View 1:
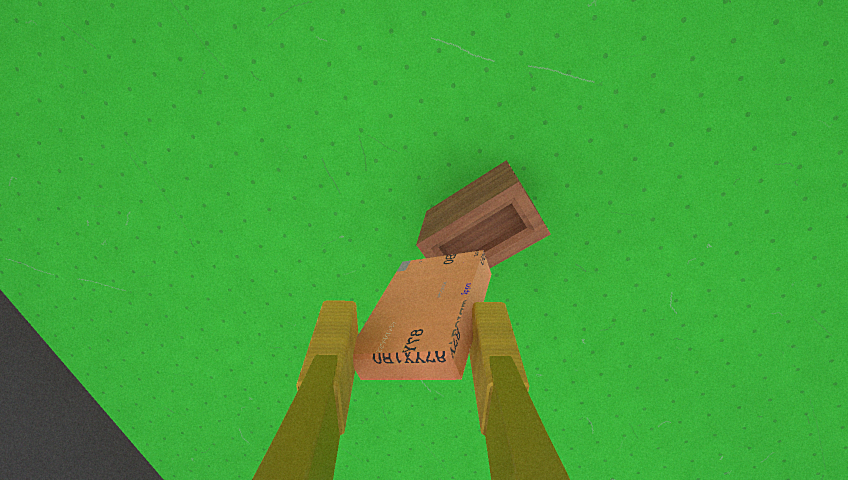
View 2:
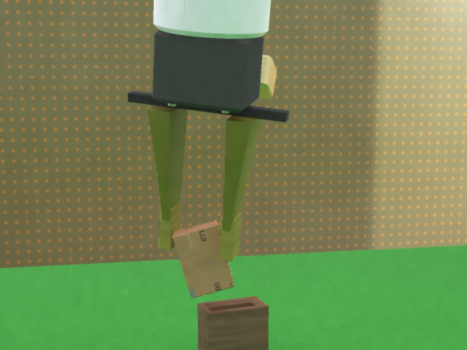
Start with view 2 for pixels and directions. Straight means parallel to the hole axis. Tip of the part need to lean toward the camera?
Yes
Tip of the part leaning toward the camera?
No
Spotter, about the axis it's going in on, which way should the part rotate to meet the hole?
Counterclockwise
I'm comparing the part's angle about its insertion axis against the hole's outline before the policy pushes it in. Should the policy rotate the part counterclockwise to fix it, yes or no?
Yes.
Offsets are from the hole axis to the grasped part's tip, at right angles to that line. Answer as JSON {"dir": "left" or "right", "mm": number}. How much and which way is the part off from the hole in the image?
{"dir": "left", "mm": 13.8}
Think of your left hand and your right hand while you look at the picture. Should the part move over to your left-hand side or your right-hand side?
It should move over to the right-hand side.
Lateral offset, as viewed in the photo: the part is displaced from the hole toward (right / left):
Left
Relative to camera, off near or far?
Near
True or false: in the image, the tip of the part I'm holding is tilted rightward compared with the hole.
True
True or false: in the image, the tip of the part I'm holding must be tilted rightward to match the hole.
False
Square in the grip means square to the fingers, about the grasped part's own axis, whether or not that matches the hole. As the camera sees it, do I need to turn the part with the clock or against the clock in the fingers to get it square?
with
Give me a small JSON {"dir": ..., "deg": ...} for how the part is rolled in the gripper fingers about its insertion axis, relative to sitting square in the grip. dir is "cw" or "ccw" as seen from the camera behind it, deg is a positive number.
{"dir": "ccw", "deg": 22}
